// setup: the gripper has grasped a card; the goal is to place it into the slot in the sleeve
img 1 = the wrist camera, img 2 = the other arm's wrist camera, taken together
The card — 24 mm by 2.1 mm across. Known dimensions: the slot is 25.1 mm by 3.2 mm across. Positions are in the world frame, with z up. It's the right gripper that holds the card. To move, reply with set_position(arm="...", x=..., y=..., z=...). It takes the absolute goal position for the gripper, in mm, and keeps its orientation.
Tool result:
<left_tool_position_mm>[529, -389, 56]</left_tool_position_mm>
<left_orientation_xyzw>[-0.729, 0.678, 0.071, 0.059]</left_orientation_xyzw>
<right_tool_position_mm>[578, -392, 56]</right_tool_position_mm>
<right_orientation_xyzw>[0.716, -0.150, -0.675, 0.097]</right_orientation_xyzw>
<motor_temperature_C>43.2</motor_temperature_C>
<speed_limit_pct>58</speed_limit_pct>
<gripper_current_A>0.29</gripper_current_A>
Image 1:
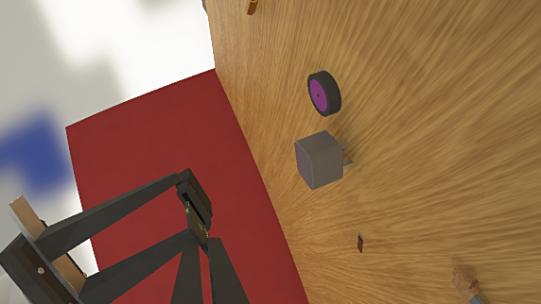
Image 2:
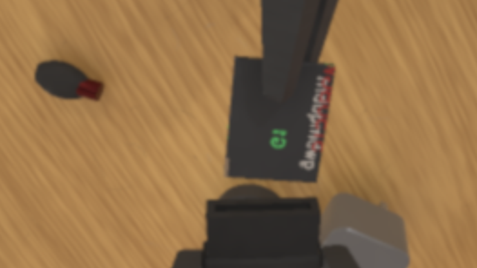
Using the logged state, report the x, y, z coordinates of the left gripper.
[529, -389, 56]
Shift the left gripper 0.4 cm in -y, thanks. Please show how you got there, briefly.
Now at [529, -389, 56]
Move by [0, -4, 0]
x: 529 + 0 = 529
y: -389 - 4 = -393
z: 56 + 0 = 56
Answer: set_position(arm="left", x=529, y=-393, z=56)
